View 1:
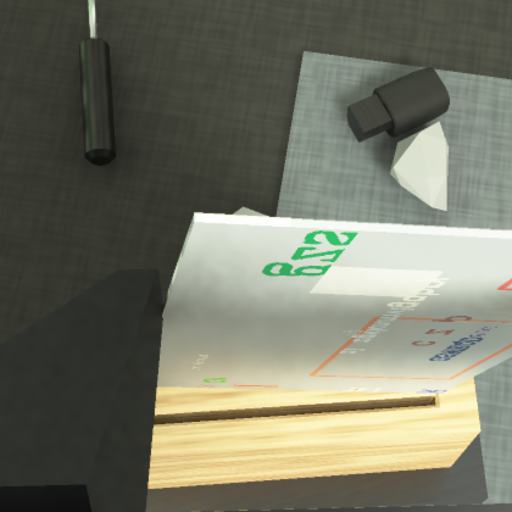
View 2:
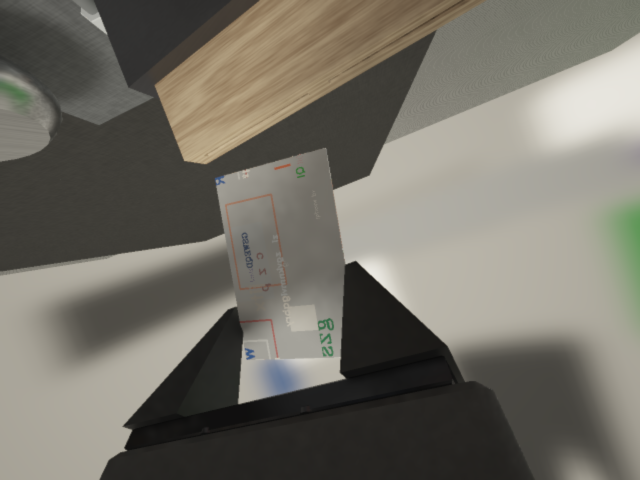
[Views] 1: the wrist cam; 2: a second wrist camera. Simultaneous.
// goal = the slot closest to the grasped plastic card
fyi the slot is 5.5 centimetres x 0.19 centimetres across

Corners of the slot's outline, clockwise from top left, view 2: (206, 154), (306, 94), (307, 96), (209, 155)
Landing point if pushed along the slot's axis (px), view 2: (252, 127)
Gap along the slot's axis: 16.5 mm
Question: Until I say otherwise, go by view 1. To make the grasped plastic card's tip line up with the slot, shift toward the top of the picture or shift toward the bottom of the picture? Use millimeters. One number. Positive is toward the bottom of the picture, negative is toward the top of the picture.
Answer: -0.2
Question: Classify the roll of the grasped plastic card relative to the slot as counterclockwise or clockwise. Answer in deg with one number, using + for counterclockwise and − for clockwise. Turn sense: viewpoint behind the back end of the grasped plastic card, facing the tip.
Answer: -3
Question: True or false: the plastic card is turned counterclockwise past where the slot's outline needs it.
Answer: False
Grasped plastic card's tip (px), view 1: (293, 387)
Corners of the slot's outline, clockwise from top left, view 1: (147, 414), (432, 394), (433, 404), (148, 424)
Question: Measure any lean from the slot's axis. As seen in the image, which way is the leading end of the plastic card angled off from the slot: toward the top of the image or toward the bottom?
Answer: top
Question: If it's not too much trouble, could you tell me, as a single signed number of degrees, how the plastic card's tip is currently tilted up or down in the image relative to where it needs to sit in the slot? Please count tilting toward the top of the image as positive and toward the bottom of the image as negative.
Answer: +4°
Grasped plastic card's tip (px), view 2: (266, 163)
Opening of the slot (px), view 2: (253, 127)
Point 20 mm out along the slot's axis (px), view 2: (270, 171)
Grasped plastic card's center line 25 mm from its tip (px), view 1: (326, 358)
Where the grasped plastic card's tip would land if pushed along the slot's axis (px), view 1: (291, 410)
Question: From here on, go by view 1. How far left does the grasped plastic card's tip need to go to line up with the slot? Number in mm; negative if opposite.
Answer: 0.1
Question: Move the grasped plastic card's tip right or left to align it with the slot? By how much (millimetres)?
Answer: Left, 0.1 mm
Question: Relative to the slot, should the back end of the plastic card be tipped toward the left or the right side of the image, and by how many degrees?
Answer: Toward the left side, 10 degrees
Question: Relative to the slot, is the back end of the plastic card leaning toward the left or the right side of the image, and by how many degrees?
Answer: Toward the right side, 10 degrees
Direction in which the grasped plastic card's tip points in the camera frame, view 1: [-0.20, 0.24, 0.95]
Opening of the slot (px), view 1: (291, 409)
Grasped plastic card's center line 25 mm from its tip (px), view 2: (276, 220)
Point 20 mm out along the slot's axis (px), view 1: (293, 381)
